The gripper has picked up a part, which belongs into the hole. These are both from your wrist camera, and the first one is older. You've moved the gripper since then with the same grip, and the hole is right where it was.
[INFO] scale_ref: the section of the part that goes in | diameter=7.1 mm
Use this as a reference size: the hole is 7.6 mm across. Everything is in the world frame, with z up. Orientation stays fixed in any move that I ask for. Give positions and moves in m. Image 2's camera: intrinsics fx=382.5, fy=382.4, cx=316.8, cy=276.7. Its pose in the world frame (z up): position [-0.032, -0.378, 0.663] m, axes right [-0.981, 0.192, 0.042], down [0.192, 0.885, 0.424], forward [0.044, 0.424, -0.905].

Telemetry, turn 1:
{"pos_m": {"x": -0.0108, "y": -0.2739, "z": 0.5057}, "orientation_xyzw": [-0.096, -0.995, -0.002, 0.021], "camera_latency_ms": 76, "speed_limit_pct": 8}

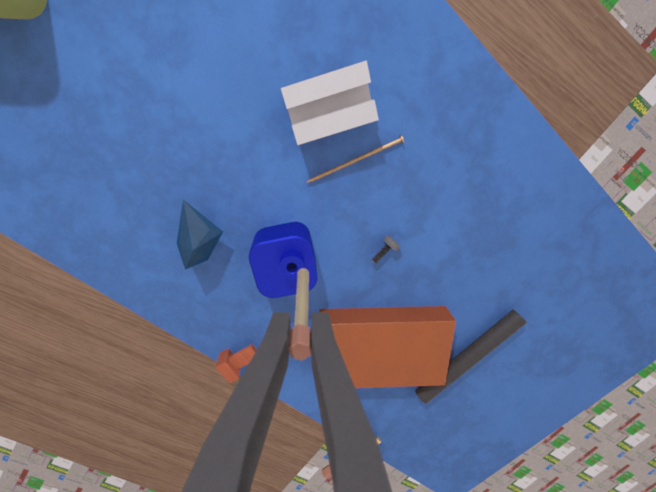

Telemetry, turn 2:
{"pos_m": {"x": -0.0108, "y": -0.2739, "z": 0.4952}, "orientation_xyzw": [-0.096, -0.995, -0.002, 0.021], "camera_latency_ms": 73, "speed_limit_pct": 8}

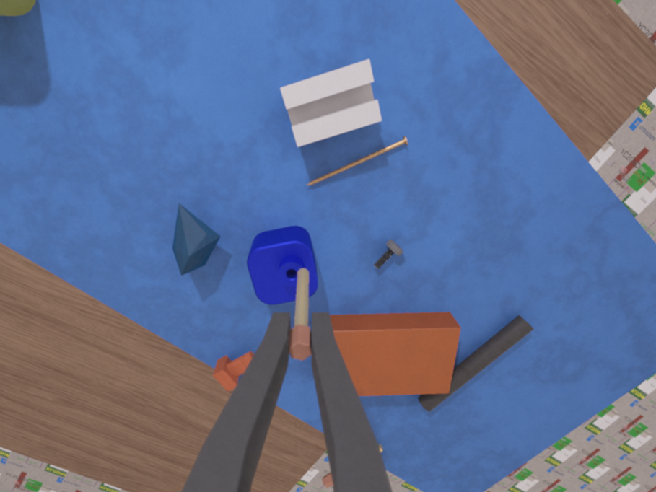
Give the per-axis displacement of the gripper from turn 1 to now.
{"x": 0.0000, "y": 0.0000, "z": -0.0105}

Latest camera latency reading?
73 ms

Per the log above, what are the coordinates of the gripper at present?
{"x": -0.0108, "y": -0.2739, "z": 0.4952}

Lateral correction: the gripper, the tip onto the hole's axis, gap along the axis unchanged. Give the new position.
{"x": -0.0019, "y": -0.2701, "z": 0.4952}
